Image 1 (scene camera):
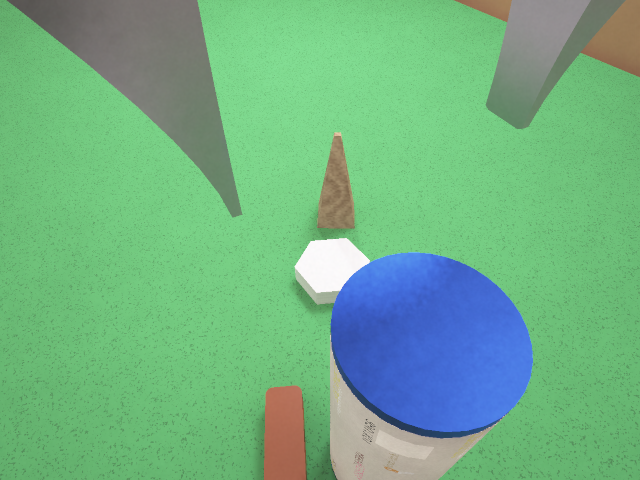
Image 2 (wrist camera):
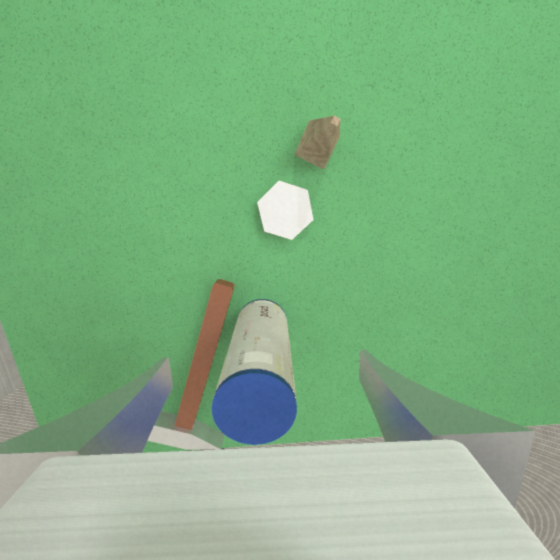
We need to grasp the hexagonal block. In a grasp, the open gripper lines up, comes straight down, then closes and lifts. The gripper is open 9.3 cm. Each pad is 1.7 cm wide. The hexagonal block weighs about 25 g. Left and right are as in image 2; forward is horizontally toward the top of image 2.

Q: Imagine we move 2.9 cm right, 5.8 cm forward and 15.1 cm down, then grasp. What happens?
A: It's held firmly, and lifts cleanly.

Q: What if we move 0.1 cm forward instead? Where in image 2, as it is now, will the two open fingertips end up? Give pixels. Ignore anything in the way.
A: (170, 370) and (359, 362)

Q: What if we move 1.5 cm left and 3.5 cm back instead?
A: (149, 431) and (327, 423)

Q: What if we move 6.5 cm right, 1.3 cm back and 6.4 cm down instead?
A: (293, 335) and (420, 330)

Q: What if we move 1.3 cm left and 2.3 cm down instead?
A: (163, 348) and (325, 342)
